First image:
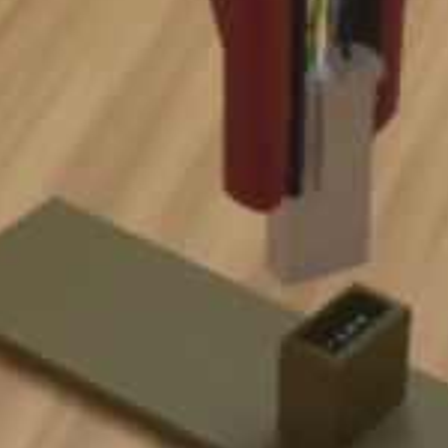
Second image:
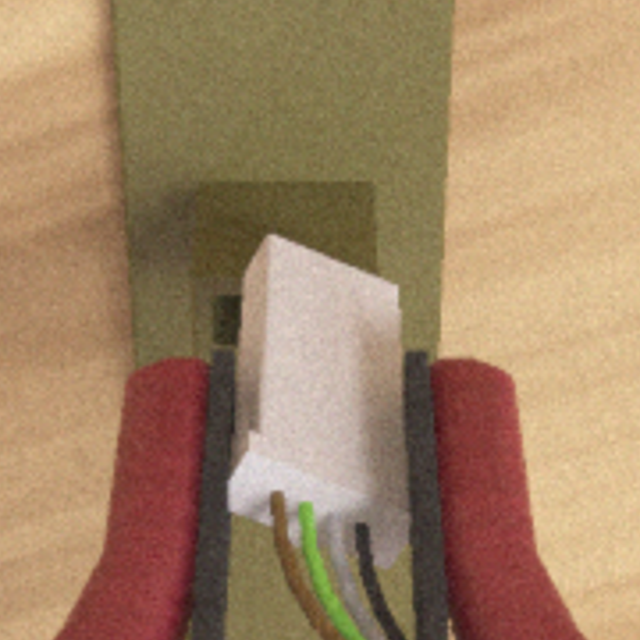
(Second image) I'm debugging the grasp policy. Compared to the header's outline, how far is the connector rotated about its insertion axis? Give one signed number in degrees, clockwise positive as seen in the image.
26°
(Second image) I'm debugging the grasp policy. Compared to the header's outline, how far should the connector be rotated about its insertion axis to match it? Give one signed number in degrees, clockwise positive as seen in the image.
-26°
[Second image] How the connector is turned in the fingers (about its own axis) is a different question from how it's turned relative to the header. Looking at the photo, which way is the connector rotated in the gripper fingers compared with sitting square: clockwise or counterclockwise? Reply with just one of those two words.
clockwise
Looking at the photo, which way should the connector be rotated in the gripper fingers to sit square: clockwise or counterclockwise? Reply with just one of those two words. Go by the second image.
counterclockwise
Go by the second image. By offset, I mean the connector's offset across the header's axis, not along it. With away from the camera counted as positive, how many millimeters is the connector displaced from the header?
-6.3 mm
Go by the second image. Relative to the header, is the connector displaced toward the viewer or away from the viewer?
Toward the viewer
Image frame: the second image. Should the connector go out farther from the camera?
Yes
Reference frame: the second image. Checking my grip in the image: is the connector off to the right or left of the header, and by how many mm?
Right, 2.8 mm
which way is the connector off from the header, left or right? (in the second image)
right
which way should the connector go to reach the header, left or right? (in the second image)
left
